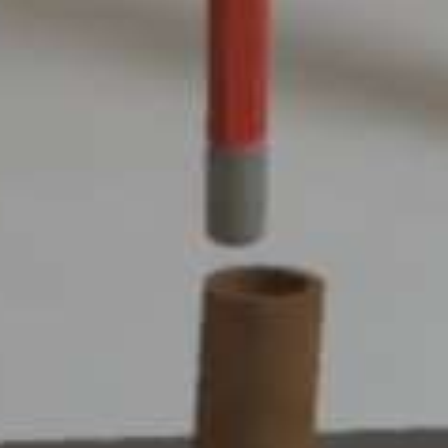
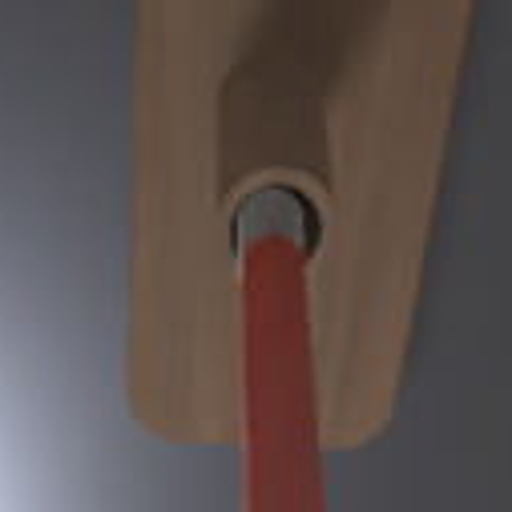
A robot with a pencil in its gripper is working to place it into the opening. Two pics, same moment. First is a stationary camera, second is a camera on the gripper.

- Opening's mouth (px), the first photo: [264, 282]
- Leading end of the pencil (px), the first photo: [235, 240]
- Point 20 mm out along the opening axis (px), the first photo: [275, 126]
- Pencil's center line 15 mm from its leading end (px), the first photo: [236, 122]
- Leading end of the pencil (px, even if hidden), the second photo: [269, 218]
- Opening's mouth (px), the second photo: [275, 232]
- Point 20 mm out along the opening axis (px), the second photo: [279, 314]
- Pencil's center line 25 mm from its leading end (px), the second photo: [273, 314]
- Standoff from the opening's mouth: 6.0 mm
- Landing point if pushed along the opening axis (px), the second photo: [268, 195]
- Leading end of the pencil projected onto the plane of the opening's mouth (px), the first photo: [232, 286]

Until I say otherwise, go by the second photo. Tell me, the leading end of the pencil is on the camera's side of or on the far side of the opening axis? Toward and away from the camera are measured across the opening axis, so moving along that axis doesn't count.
Camera's side

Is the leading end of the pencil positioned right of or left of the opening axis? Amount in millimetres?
0.6 mm left

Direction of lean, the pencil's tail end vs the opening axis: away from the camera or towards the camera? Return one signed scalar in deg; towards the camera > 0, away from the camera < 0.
3.1

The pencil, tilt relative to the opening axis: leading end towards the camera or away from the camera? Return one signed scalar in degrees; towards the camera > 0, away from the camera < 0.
-3.1

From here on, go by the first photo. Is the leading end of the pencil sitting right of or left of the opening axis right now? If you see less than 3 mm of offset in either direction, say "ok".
Left

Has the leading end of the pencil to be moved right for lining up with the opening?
Yes
